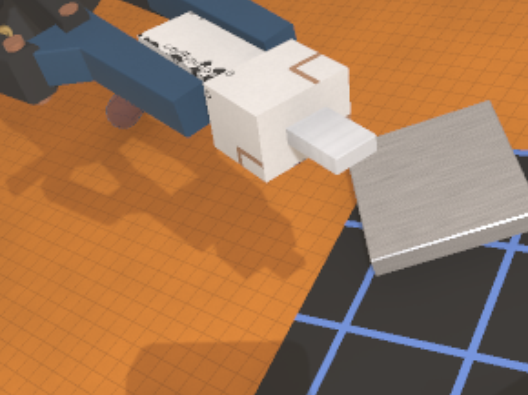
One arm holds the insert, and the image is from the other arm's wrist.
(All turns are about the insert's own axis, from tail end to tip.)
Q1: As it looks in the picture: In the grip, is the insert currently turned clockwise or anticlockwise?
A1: clockwise
